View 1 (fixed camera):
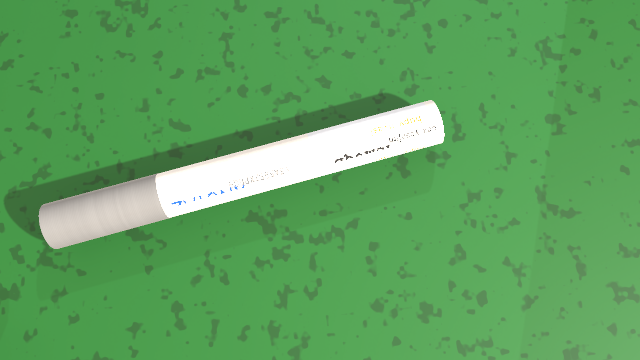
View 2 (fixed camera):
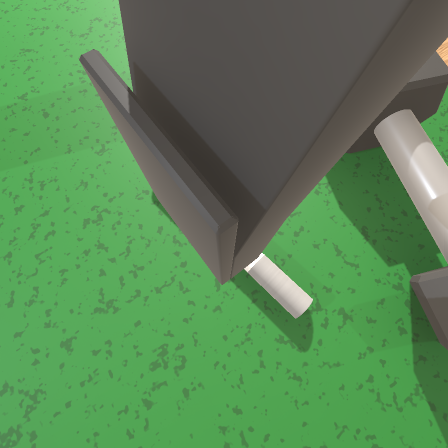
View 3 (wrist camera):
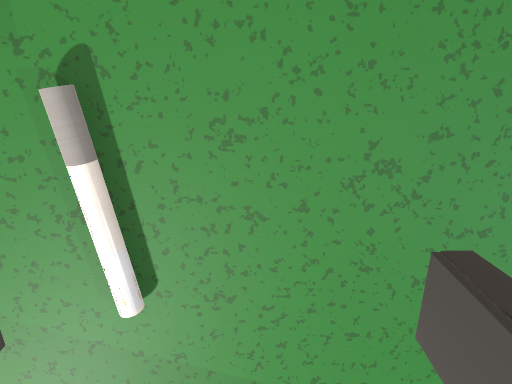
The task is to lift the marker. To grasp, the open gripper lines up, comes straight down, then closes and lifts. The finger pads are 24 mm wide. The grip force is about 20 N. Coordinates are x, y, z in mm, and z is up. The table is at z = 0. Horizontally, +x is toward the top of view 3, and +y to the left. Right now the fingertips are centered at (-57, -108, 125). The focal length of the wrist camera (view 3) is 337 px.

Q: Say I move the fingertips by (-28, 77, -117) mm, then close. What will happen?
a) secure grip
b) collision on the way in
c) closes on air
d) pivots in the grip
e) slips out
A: a

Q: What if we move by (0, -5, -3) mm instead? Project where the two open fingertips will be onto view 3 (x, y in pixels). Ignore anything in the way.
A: (23, 296) and (437, 288)

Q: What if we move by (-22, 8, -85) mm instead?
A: (113, 228) and (316, 224)

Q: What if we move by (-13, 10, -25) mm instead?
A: (29, 286) and (345, 281)

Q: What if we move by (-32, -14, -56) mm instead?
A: (143, 279) and (379, 275)
